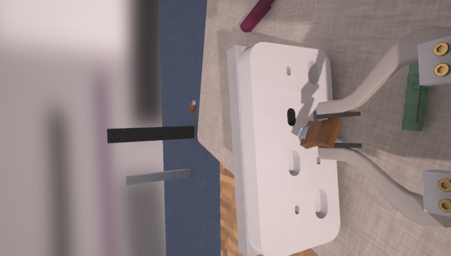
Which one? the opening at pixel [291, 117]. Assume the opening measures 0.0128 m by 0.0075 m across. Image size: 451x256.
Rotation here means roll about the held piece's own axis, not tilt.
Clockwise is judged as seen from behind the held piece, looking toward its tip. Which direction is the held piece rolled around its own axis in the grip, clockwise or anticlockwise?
Clockwise

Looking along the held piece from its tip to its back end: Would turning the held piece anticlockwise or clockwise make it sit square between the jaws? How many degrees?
Clockwise, 30°

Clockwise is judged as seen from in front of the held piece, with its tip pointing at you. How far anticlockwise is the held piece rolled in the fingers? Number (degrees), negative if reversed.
30

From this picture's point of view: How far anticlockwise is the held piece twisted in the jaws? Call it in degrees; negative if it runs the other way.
-30
